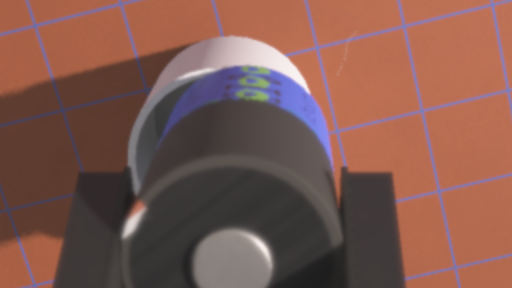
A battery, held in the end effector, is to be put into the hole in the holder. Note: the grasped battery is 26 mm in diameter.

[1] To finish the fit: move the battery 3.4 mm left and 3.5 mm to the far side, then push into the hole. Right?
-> Yes. It's already straight, so go ahead.
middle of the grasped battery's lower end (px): (247, 144)
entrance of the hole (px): (222, 161)
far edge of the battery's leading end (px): (234, 220)
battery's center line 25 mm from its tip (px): (241, 194)
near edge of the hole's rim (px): (236, 77)
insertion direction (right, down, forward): [0.00, -0.32, 0.95]
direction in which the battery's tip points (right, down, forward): [0.00, -0.32, 0.95]
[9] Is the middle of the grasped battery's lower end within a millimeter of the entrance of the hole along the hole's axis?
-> yes
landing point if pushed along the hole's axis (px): (247, 144)
